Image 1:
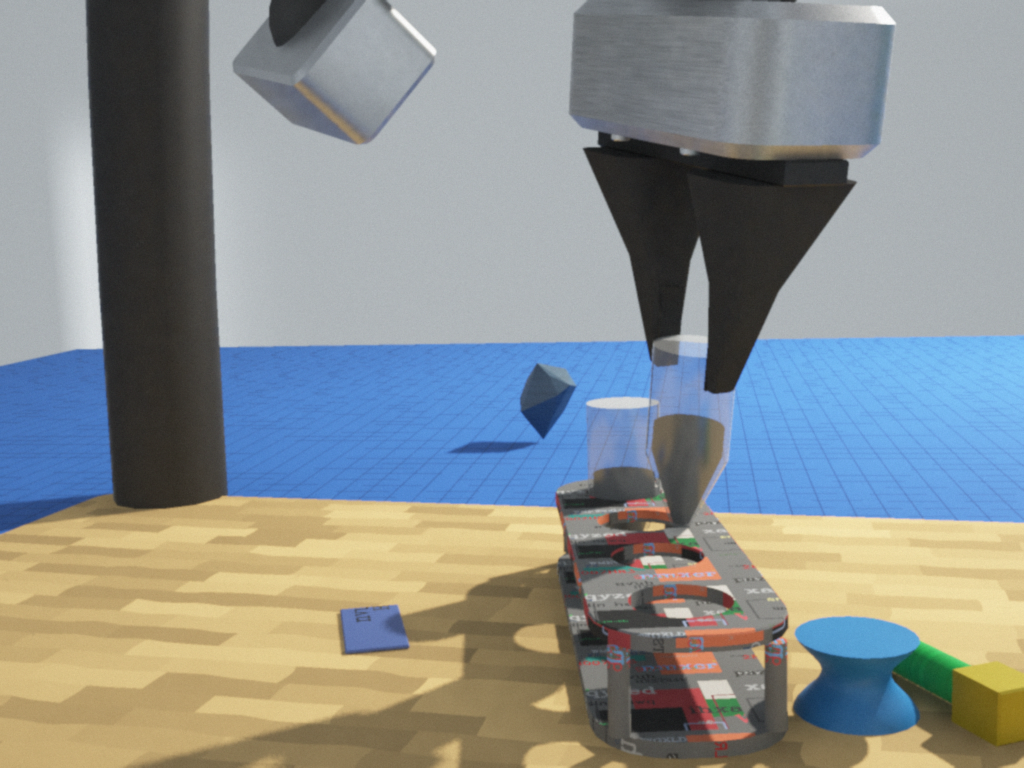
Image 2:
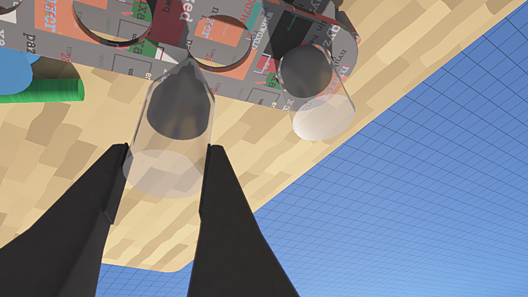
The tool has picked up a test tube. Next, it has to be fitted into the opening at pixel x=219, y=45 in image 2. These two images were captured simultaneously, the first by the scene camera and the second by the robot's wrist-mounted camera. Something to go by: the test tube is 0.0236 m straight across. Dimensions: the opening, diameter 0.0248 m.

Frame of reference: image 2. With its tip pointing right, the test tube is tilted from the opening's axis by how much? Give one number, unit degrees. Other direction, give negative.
+10

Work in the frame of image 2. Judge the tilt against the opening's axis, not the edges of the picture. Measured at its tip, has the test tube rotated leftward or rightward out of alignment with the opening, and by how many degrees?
Rightward, 10°

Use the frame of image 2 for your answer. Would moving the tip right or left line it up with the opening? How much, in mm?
12.0 mm right

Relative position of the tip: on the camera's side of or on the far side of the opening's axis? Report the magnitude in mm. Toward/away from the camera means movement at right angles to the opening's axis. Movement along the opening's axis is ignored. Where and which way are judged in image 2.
6.9 mm to the far side

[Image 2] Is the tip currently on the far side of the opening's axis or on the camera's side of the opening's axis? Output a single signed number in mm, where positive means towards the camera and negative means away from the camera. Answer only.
-6.9

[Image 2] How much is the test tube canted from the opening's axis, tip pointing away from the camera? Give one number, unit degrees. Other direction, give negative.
0

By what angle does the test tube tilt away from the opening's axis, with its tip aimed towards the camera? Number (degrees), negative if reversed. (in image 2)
0

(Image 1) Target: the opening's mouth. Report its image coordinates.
(639, 520)

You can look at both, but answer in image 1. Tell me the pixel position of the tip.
(680, 523)

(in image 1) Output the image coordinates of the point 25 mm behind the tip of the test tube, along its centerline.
(687, 442)

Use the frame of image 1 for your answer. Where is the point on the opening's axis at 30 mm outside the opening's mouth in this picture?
(637, 420)

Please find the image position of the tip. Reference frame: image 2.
(189, 64)

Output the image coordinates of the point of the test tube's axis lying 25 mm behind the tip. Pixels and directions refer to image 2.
(180, 108)

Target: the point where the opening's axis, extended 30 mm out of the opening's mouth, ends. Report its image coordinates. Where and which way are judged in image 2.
(228, 98)

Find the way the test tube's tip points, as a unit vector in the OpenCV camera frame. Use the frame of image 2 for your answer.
[0.00, -0.76, 0.65]

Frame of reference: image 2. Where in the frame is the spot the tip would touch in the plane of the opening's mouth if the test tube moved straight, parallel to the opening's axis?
(189, 63)

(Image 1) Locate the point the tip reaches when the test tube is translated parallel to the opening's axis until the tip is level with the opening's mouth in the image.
(680, 526)

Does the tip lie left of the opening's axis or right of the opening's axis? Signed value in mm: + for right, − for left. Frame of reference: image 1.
+12.1

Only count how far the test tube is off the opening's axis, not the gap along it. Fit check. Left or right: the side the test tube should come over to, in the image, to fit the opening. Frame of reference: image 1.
Left

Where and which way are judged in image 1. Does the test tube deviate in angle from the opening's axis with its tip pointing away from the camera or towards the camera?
away
